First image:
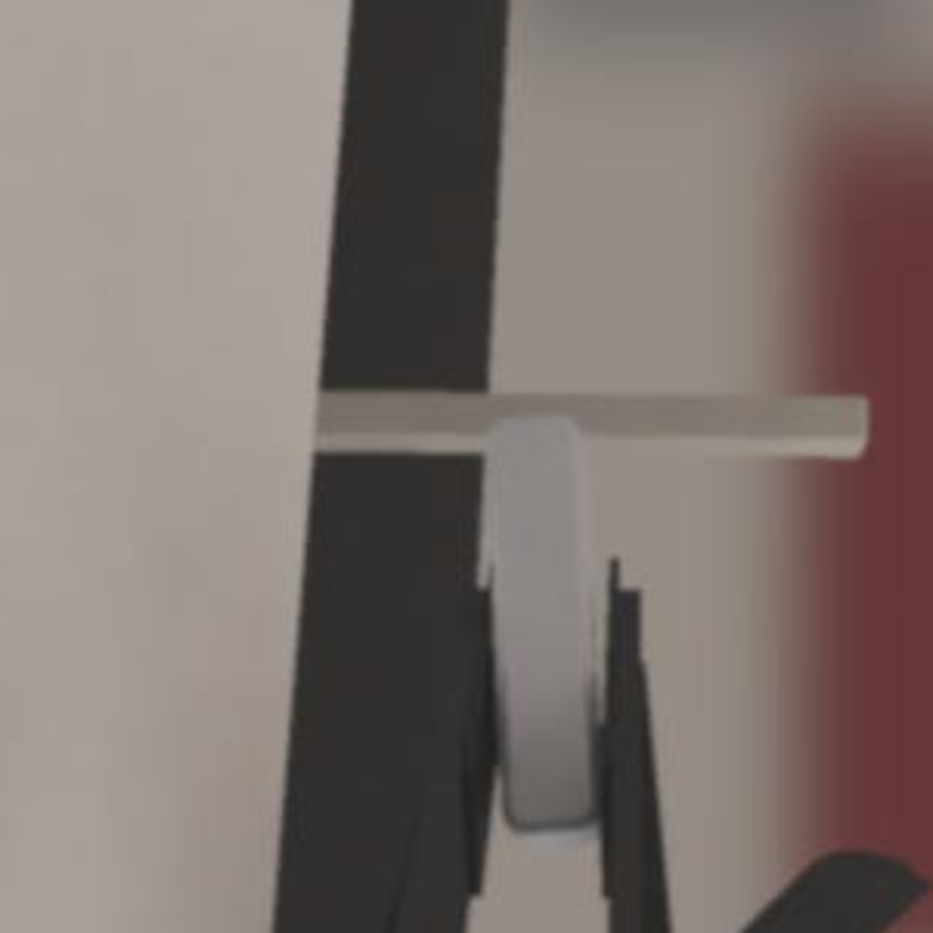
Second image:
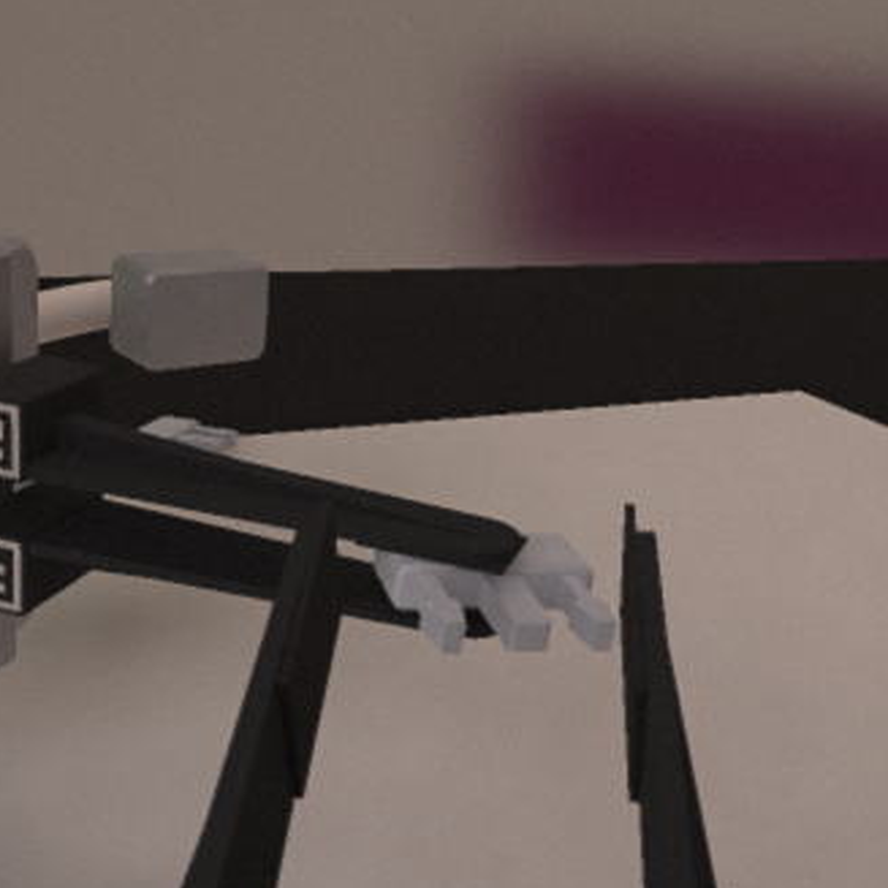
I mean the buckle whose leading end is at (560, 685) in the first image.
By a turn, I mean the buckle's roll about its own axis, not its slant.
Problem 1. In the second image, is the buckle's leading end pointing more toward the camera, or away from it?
Toward
